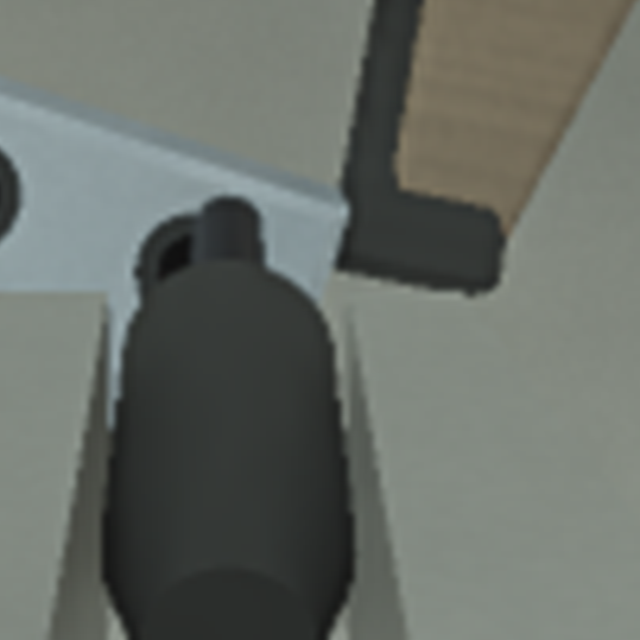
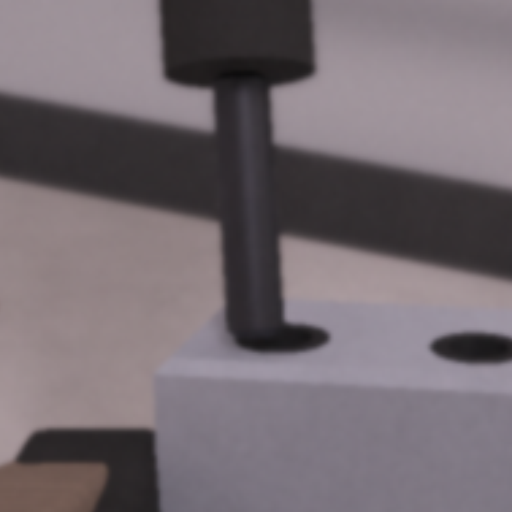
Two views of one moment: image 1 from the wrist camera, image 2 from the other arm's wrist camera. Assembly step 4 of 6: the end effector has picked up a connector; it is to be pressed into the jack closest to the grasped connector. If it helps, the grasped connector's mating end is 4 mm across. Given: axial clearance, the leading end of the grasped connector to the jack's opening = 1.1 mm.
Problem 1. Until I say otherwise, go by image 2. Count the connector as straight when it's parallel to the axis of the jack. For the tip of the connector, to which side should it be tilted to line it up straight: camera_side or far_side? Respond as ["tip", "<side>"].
["tip", "far_side"]

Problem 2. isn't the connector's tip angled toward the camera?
yes

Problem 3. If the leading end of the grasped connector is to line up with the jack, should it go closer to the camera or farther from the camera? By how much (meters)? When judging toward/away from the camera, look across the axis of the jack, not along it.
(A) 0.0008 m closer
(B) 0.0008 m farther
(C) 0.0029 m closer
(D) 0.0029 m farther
D

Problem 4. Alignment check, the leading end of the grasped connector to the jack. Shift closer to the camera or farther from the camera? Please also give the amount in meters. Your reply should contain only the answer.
Farther, 0.0029 m
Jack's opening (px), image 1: [194, 272]
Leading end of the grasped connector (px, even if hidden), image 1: [228, 224]
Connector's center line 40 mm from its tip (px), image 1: [228, 607]
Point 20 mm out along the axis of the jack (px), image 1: [176, 316]
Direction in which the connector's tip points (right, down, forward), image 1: [0.00, -0.17, 0.98]
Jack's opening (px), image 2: [282, 338]
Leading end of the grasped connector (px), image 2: [256, 337]
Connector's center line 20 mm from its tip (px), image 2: [238, 45]
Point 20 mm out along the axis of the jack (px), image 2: [278, 52]
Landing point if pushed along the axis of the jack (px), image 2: [256, 352]
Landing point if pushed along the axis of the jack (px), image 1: [228, 223]

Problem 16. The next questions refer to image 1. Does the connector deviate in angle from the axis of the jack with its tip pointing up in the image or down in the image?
Up
